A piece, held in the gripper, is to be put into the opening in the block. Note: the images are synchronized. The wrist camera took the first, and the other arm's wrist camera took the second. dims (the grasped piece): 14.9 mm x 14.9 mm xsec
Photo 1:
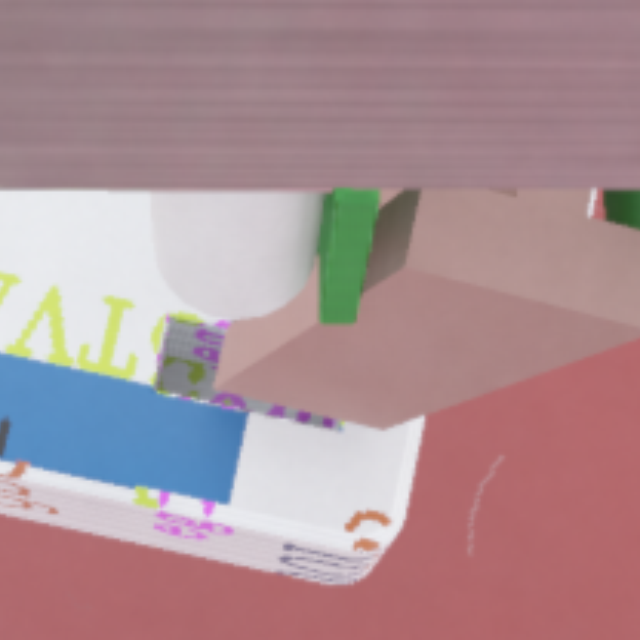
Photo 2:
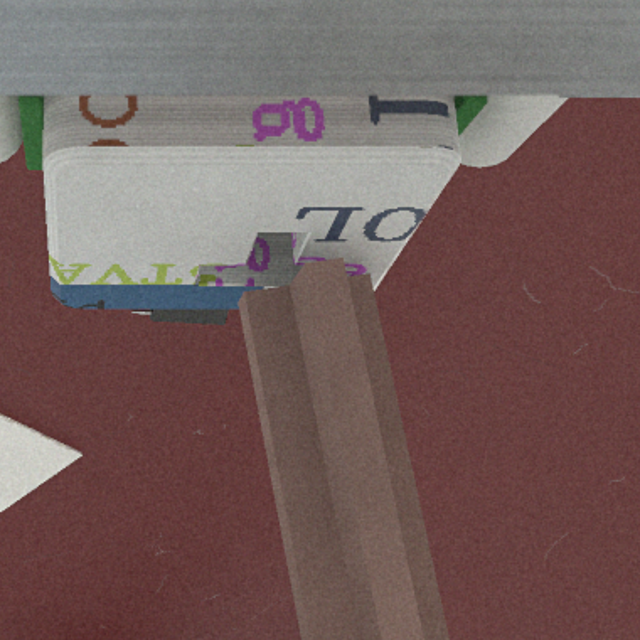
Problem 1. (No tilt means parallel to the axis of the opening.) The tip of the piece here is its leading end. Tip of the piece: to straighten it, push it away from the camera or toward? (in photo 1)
Toward
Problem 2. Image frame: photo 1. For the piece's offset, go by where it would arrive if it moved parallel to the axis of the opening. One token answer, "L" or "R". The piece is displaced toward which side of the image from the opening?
R
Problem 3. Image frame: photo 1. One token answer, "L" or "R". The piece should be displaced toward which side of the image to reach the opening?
L
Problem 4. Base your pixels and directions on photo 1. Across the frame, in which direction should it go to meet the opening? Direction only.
left
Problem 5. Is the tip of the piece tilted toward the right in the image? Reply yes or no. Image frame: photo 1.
no
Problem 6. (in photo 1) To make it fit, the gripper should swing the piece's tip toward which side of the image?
Right
